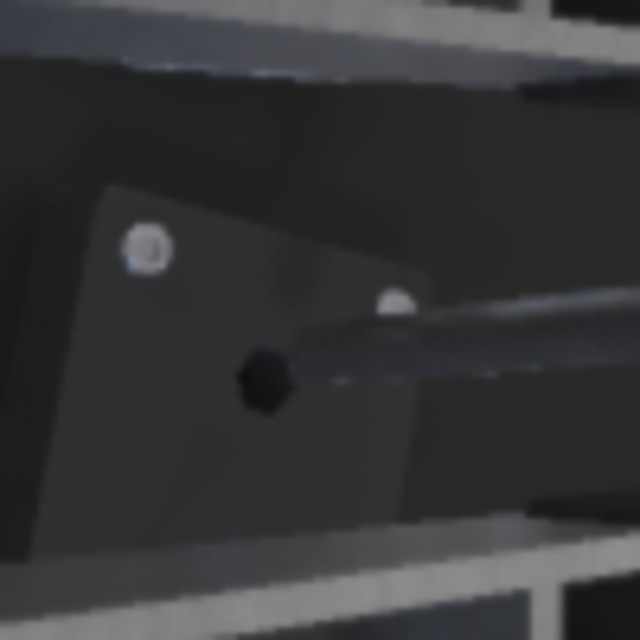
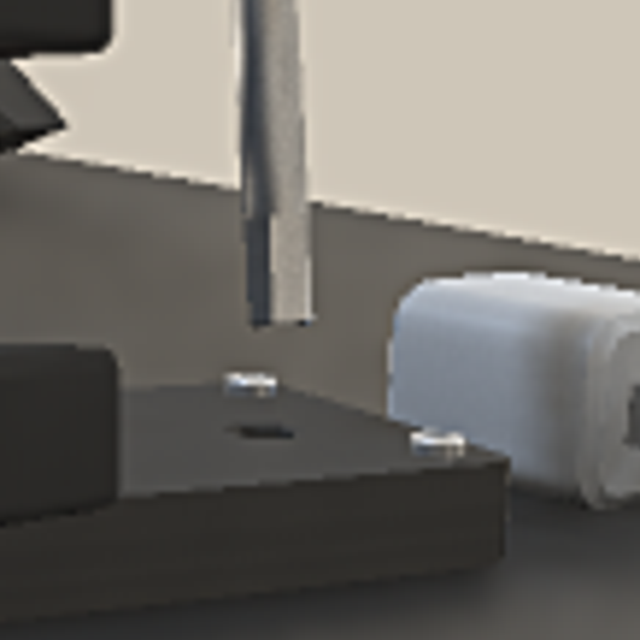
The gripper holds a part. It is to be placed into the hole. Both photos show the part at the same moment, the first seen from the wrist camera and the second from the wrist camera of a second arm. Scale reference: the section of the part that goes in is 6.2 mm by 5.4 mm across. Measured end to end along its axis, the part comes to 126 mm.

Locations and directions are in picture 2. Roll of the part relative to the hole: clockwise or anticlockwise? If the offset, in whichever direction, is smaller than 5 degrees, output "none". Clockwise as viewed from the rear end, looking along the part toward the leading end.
Anticlockwise
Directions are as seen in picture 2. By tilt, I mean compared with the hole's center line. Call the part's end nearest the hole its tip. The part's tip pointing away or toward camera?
toward
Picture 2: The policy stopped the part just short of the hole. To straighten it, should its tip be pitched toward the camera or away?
Its tip should be pitched away from the camera.
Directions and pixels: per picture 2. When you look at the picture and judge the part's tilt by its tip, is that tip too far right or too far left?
The tip is too far right.
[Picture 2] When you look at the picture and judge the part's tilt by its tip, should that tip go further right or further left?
The tip should go further left.
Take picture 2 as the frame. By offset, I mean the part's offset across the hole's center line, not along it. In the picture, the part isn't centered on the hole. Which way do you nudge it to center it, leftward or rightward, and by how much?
Leftward, 1 mm
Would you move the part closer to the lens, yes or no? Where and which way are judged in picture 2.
Yes
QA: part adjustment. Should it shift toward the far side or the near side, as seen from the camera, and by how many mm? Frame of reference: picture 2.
Near side, 3 mm
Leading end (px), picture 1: (314, 354)
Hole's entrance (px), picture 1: (267, 381)
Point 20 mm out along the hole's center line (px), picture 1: (393, 383)
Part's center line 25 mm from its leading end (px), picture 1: (437, 342)
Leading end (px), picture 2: (281, 326)
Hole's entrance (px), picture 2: (264, 430)
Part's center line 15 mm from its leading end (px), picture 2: (273, 164)
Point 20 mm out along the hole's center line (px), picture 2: (276, 213)
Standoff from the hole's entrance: 9 mm
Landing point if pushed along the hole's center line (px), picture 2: (275, 425)
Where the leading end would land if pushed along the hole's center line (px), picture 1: (257, 353)
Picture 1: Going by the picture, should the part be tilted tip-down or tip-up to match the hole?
tip-up
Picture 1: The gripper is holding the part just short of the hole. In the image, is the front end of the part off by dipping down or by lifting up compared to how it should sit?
down
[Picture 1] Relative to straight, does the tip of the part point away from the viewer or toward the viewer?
away
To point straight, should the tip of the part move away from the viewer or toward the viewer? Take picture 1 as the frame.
toward
